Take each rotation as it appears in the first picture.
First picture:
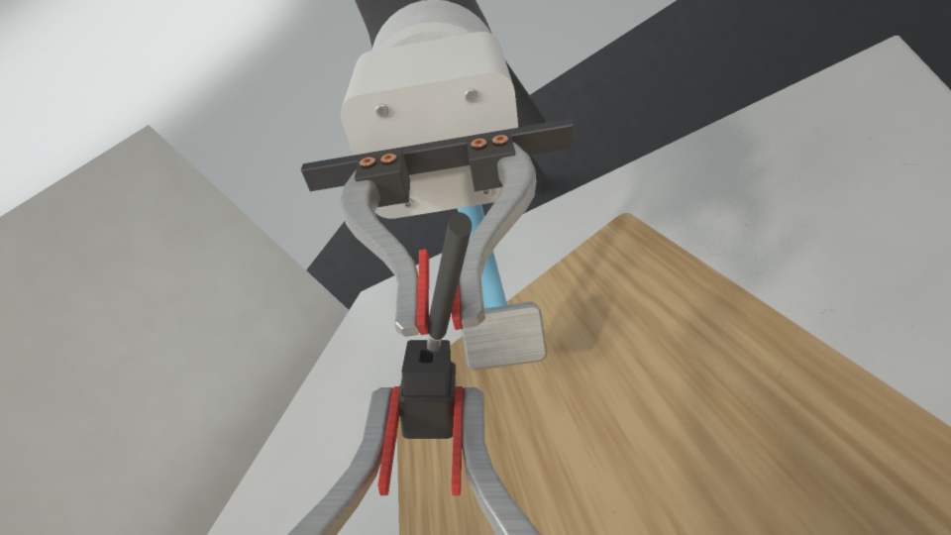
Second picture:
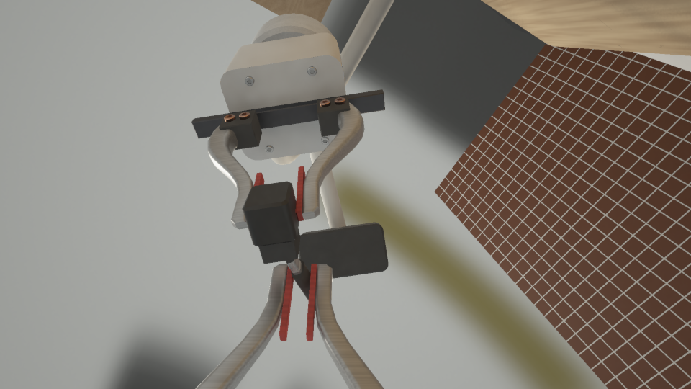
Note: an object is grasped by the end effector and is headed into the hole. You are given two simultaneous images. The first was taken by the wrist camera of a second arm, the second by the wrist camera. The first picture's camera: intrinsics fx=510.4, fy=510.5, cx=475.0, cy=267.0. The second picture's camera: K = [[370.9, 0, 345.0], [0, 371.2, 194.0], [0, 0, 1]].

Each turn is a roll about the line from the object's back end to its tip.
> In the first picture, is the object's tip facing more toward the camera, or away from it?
away
